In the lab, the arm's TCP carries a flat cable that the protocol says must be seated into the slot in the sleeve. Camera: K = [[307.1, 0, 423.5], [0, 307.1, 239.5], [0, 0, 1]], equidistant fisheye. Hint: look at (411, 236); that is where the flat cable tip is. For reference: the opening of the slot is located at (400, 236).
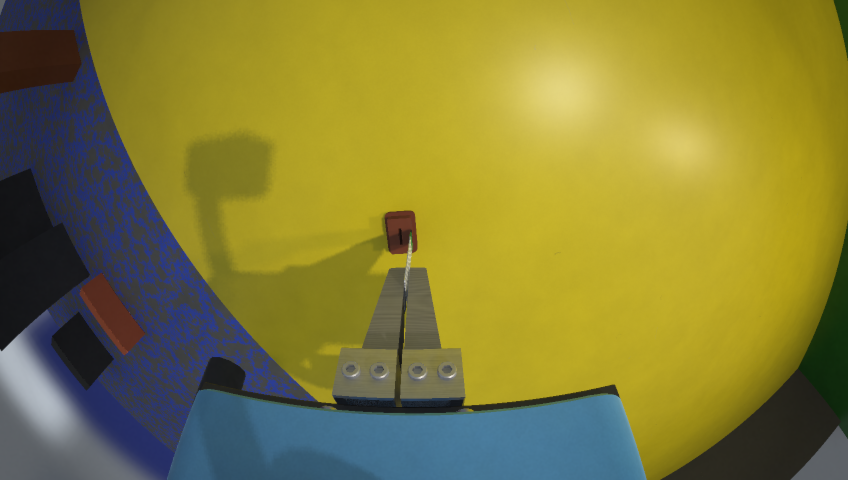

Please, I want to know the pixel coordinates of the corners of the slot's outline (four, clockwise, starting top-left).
(398, 228), (401, 228), (402, 244), (400, 244)
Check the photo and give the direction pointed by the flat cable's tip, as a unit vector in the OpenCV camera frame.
[0.01, -0.40, 0.92]
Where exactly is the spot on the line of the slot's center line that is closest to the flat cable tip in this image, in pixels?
(400, 237)
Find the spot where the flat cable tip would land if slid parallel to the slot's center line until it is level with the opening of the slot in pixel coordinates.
(411, 236)
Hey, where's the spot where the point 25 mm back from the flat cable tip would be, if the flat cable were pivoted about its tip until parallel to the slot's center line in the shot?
(409, 257)
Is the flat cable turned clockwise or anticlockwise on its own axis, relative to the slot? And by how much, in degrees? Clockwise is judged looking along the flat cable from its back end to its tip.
0.5 degrees clockwise
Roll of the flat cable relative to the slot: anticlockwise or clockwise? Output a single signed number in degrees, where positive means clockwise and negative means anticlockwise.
+0.5
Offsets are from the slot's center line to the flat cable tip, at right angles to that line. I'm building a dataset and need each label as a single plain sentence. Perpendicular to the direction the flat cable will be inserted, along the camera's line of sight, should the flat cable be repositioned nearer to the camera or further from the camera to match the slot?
It should be repositioned further from the camera.
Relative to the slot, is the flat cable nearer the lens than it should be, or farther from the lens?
Nearer
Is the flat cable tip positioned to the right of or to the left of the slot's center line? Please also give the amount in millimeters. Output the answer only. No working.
5.9 mm right
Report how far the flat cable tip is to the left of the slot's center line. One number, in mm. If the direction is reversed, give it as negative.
-5.9
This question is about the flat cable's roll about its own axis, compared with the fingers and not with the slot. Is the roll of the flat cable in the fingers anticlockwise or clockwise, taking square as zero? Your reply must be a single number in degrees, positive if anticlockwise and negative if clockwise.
+2.1
